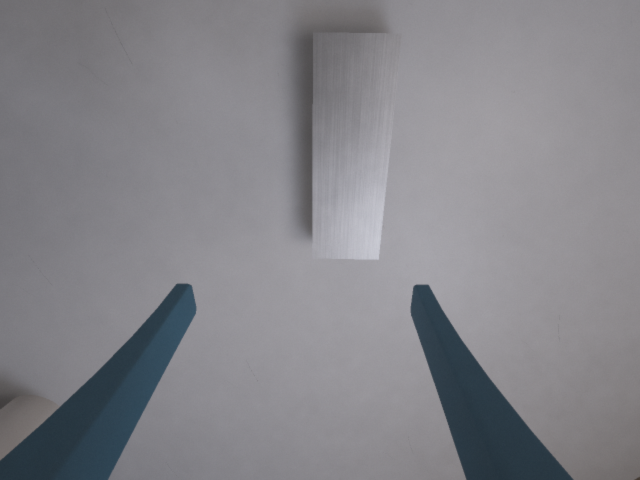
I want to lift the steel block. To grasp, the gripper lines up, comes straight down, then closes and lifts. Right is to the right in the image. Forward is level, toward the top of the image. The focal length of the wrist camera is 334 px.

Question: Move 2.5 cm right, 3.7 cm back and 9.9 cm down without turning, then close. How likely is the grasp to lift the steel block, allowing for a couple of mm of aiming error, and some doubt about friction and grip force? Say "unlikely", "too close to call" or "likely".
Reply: unlikely
